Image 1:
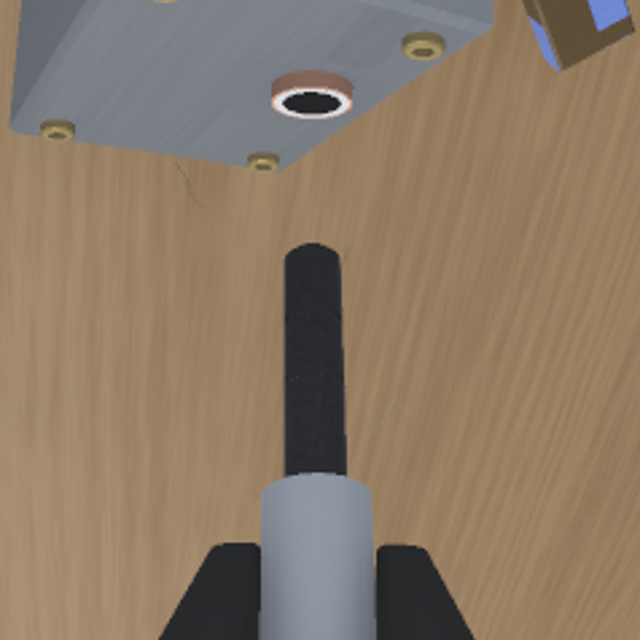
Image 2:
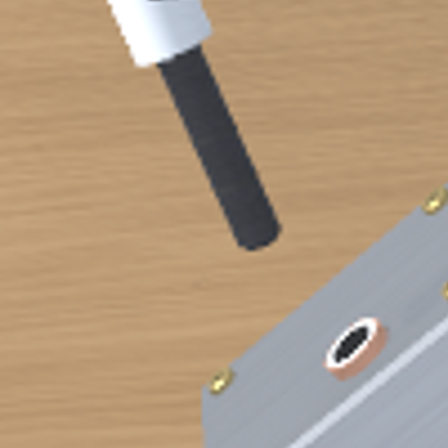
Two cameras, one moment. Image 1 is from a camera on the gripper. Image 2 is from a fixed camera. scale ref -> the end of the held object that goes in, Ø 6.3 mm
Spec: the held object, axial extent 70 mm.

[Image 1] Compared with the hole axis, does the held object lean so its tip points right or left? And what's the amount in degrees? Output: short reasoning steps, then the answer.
Tip at (312, 255)
30 mm back along its center line: (316, 497)
If it were straight, that would be at (308, 523)
The difference has a component of 6.5 px right
At about 9.6 px/mm, that's 6.5 / 9.6 = 0.7 mm
Its back end leans asin(0.7 / 30) = 1° that way, so its tip points left
=> 1 degree left
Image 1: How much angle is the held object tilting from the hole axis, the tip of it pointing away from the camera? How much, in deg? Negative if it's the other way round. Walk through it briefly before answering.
If it were straight, the held object would be seen about 74° from end-on
It's seen about 53° from end-on
Its back end leans 74 - 53 = 21° closer to the camera, so its tip points farther from the camera
=> 21
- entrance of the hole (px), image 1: (311, 103)
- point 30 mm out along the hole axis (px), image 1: (308, 351)
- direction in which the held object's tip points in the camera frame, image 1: [-0.01, -0.91, 0.41]
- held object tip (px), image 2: (262, 243)
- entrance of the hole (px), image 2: (351, 343)
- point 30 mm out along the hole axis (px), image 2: (200, 200)
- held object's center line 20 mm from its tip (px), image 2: (204, 112)
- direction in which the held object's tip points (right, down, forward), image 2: [0.43, 0.89, 0.18]
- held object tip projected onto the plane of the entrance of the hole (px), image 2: (359, 335)
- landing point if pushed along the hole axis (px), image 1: (314, 98)
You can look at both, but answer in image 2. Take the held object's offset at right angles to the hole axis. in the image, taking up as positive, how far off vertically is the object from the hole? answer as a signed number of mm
+1.6 mm
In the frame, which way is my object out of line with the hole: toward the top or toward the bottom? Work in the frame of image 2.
top
